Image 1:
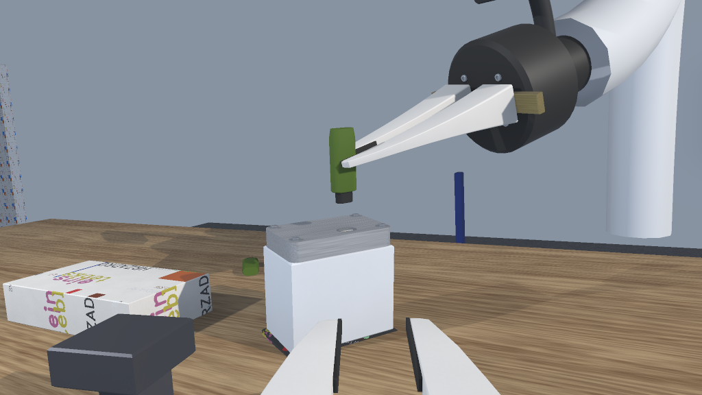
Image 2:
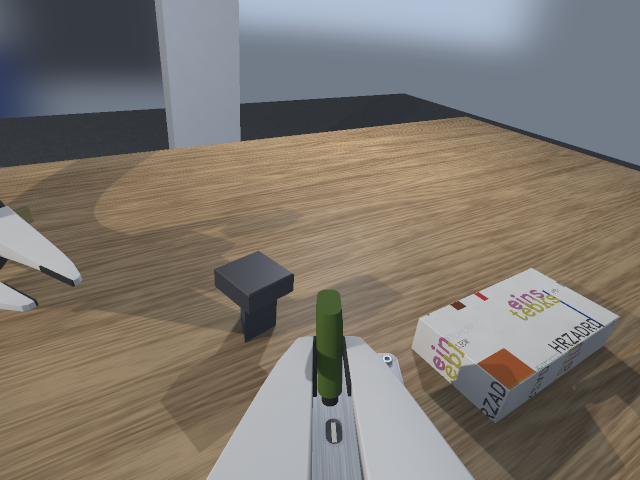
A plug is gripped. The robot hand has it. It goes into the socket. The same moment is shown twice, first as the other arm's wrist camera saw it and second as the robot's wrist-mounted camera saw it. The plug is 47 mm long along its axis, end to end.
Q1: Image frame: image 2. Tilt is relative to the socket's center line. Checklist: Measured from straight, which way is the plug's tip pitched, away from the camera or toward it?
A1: The tip is pitched 2° toward the camera.

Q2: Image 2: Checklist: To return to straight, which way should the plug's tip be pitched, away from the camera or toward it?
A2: The tip should be pitched 2° away from the camera.

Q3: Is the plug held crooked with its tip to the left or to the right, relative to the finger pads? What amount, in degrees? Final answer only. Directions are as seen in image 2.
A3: 0 degrees

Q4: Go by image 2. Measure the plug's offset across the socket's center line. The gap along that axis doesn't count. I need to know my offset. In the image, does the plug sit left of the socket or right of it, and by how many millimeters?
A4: Left of it, 2.0 mm

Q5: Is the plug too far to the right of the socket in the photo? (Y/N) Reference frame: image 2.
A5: N

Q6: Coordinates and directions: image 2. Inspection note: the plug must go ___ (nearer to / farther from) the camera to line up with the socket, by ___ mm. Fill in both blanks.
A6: Nearer to, 2.6 mm

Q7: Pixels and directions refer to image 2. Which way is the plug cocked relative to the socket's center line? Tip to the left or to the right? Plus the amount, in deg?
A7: right, 1 degree

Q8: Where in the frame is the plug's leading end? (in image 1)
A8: (344, 202)

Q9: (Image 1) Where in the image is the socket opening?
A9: (346, 229)

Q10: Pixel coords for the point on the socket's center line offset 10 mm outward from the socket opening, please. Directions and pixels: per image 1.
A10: (346, 214)

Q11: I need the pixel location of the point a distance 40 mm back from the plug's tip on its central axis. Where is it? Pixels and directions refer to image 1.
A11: (342, 139)

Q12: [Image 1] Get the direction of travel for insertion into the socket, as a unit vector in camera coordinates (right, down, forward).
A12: [0.01, 0.98, 0.20]

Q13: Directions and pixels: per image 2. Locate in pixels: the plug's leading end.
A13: (329, 395)

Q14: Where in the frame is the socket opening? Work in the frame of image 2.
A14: (333, 430)

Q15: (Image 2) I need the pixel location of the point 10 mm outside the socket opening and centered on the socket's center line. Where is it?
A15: (334, 415)

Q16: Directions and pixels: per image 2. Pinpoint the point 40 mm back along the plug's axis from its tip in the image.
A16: (329, 316)

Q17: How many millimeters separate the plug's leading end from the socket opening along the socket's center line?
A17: 18.9 mm

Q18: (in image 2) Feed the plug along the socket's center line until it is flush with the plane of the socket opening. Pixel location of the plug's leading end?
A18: (329, 425)

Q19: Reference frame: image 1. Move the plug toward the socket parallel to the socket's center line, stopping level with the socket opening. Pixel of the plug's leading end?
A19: (344, 230)
